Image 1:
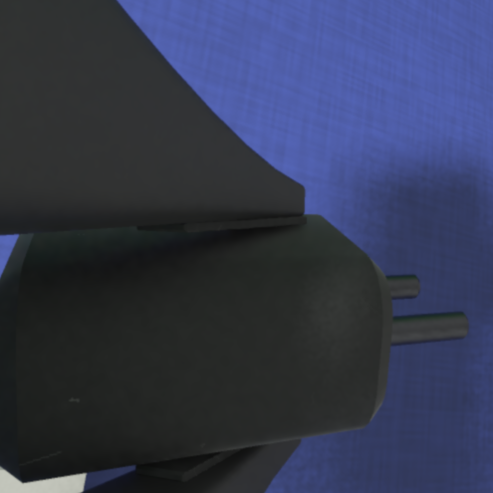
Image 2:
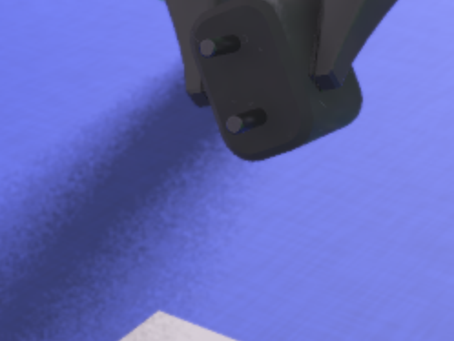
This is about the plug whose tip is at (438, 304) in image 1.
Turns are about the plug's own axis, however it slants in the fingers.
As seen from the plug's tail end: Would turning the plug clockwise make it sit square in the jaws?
No

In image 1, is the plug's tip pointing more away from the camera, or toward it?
Away

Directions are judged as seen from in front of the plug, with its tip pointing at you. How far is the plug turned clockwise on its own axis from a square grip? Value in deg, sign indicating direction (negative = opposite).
-11.1

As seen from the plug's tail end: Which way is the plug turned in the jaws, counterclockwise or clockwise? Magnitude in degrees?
11.1° clockwise

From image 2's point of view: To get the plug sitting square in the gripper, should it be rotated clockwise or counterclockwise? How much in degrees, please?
11.1° clockwise
